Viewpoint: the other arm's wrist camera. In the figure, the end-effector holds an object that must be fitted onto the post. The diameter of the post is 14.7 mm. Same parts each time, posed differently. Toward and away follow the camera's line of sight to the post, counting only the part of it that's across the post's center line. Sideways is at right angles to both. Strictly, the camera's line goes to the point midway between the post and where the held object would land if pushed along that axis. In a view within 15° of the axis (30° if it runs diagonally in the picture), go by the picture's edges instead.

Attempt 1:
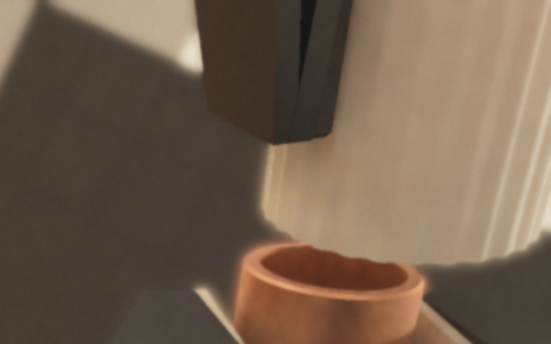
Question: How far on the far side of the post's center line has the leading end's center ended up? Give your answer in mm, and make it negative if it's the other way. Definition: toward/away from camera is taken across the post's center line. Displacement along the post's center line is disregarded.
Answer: 4.0
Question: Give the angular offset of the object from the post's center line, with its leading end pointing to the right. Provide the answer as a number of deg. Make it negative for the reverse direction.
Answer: 1
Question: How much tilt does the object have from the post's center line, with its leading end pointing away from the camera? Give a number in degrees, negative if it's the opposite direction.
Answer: 6
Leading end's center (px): (395, 213)
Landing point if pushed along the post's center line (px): (384, 260)

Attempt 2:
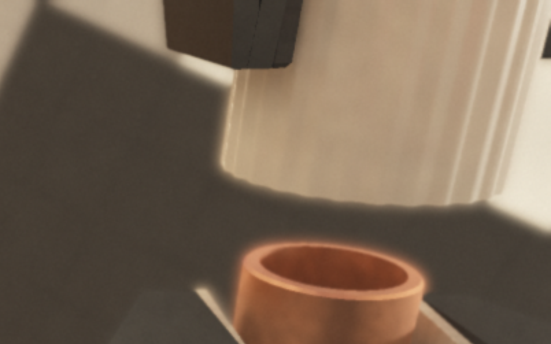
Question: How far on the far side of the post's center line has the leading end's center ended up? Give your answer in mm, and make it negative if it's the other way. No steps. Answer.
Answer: 0.5
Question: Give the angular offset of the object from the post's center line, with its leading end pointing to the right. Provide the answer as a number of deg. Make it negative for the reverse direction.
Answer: 1
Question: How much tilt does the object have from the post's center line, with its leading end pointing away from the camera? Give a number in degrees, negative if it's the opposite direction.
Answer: -1
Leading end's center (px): (357, 173)
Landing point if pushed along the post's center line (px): (338, 266)

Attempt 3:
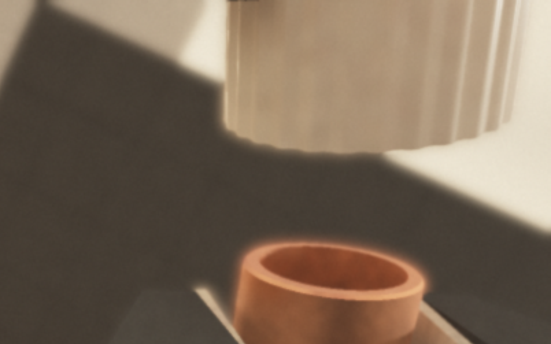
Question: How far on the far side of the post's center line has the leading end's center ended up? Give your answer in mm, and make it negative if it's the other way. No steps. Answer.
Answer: 1.9
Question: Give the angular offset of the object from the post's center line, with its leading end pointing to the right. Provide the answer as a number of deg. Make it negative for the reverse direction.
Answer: 6
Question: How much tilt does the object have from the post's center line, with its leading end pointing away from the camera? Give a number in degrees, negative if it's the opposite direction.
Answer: 6
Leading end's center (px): (362, 113)
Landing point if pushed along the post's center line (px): (332, 260)

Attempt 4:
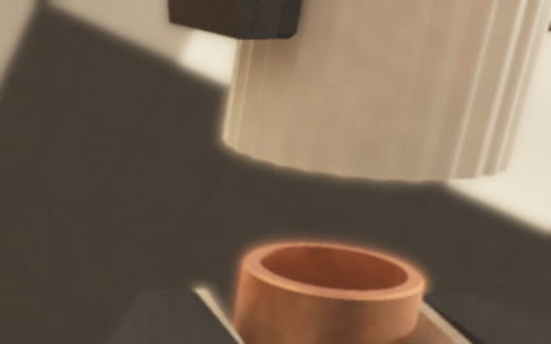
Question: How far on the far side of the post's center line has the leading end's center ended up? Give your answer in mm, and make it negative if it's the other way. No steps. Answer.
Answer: 0.4
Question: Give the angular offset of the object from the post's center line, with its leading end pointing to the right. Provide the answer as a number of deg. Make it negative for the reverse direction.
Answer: 0
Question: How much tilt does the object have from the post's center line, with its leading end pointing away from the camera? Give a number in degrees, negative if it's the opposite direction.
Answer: 0
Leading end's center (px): (360, 148)
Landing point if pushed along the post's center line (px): (336, 266)

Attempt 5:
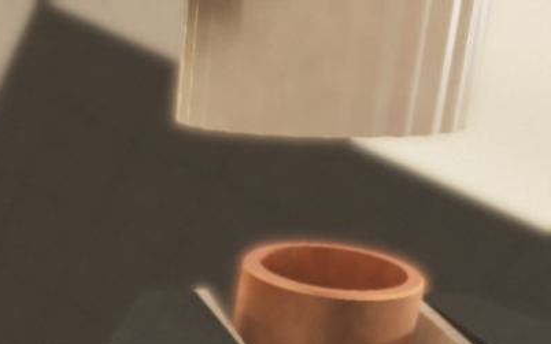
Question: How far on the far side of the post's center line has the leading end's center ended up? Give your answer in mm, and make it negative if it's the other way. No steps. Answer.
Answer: -2.2
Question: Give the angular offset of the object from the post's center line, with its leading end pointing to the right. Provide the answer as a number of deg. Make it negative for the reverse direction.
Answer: 3
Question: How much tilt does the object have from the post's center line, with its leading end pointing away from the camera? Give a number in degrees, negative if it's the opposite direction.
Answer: -4
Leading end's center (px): (316, 122)
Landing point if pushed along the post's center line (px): (289, 269)

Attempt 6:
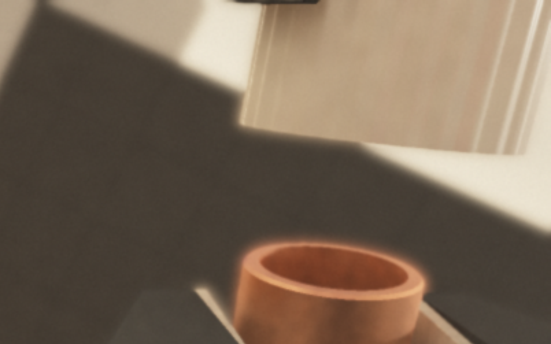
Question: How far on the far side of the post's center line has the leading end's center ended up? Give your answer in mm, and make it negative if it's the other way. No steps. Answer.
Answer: 1.5
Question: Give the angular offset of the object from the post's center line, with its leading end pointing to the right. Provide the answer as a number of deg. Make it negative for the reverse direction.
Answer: -1
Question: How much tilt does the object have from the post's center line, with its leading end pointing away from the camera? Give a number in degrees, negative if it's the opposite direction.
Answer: -8
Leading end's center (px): (376, 138)
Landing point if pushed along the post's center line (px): (350, 264)

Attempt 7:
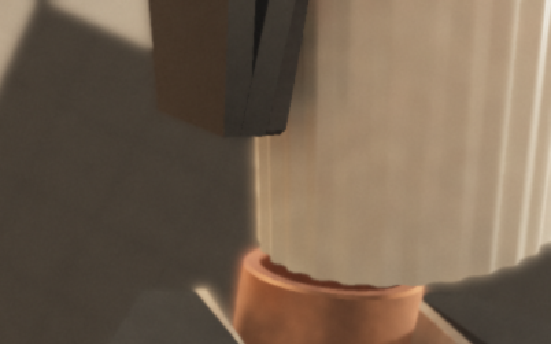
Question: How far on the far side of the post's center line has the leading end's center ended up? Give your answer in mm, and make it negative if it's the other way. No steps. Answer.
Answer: -0.7
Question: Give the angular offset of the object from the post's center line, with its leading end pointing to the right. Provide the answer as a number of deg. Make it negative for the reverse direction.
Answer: 9
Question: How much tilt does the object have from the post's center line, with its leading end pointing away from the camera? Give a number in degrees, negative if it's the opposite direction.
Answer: 9
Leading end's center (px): (397, 228)
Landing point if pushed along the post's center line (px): (386, 277)

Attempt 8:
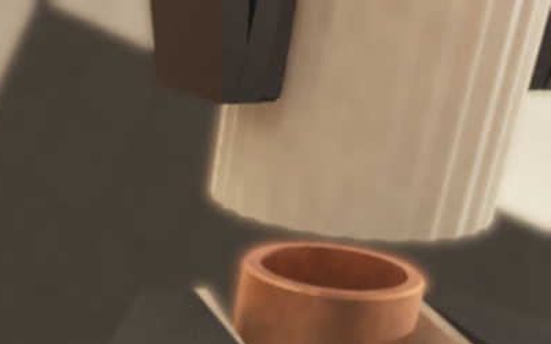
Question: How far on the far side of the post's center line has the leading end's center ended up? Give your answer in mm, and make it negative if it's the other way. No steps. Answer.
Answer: 0.0
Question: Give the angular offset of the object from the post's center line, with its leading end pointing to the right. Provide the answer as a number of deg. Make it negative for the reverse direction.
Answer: 0
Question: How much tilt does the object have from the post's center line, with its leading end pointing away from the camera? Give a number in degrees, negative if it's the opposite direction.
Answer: 0
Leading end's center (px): (345, 202)
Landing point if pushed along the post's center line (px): (332, 266)
